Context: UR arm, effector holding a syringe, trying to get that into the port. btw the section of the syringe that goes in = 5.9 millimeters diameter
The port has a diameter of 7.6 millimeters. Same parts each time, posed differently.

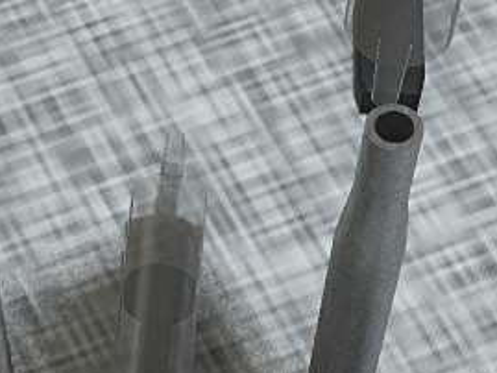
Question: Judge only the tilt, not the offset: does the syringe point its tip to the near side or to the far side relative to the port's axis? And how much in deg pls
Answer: 0°
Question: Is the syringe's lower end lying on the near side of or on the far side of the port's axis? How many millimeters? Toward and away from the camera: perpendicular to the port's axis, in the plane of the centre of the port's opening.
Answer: 3 mm to the near side
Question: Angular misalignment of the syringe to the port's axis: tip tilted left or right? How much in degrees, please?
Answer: 0°
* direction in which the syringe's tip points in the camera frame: [0.00, 0.47, 0.88]

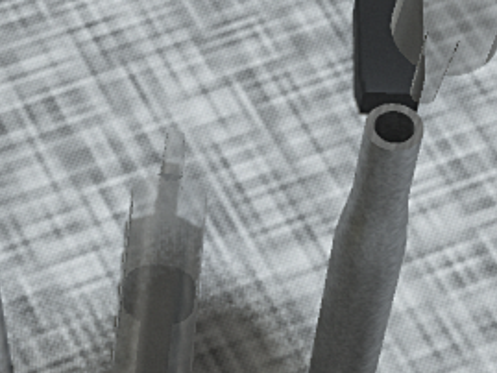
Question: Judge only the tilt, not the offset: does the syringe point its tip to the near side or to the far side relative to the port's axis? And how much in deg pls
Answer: 5° to the far side
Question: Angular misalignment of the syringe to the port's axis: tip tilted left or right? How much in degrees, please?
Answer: 4° left
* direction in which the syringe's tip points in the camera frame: [-0.05, 0.37, 0.93]

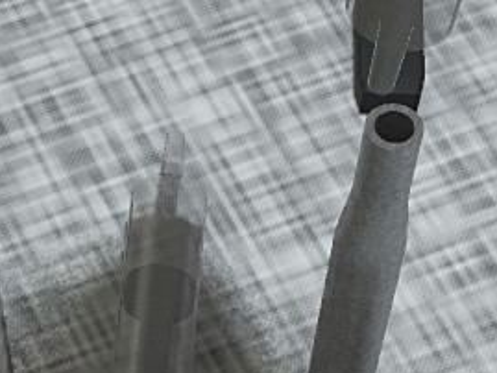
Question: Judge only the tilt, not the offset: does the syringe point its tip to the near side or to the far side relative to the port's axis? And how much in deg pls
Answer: 2° to the near side
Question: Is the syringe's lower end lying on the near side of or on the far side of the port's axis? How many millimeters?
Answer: 3 mm to the near side
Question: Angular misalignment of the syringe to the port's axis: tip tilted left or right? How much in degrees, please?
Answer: 2° left
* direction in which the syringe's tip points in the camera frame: [-0.05, 0.48, 0.88]

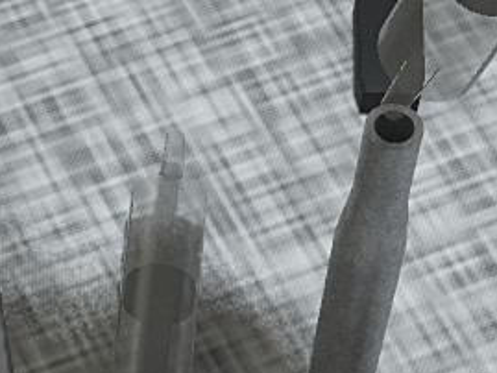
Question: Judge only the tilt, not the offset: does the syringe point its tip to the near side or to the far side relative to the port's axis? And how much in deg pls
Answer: 7° to the far side
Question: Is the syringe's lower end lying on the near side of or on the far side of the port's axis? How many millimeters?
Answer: 1 mm to the far side
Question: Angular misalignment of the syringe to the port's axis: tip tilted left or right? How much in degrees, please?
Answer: 13° left
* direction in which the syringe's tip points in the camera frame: [-0.20, 0.30, 0.93]

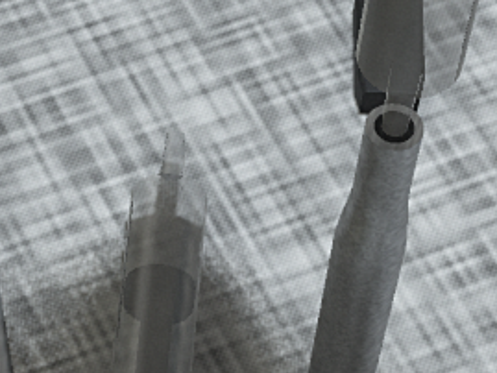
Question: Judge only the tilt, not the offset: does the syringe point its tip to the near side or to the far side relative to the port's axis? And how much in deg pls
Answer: 0°
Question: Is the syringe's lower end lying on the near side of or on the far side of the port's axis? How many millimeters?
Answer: 0 mm
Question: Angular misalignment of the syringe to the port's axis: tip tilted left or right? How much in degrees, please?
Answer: 0°
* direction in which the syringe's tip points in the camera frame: [-0.01, 0.46, 0.89]
